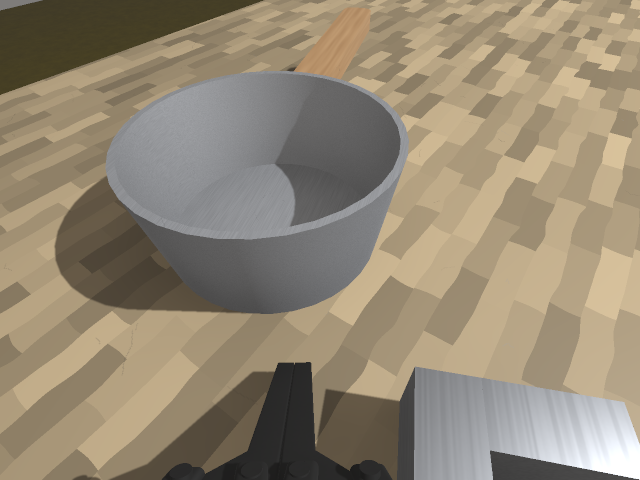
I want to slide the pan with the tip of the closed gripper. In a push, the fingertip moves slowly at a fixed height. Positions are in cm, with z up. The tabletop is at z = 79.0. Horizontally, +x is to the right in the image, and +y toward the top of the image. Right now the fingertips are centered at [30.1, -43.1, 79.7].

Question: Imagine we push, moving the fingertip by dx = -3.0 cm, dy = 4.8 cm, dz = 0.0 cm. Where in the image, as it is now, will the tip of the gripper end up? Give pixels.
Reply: [235, 282]

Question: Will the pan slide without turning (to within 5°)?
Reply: No
